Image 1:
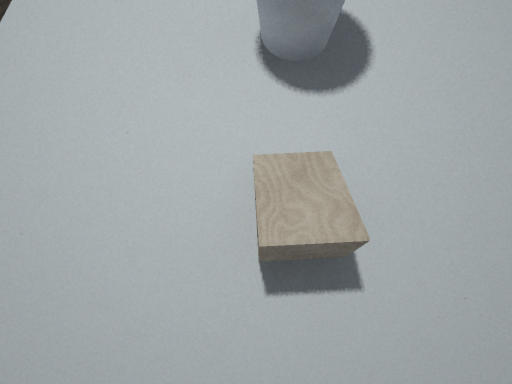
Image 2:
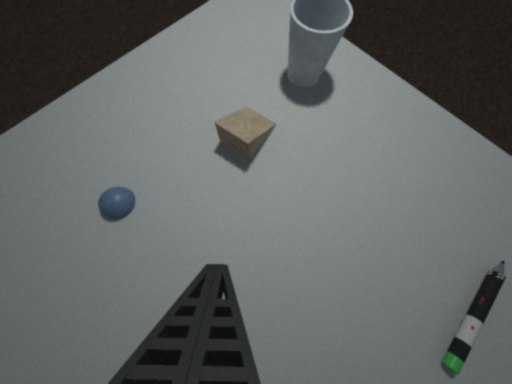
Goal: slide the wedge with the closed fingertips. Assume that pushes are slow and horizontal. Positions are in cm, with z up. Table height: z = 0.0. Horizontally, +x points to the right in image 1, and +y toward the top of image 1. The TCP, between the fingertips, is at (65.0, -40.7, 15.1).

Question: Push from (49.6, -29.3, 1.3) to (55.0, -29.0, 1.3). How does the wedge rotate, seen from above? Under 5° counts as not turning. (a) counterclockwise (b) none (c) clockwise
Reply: a
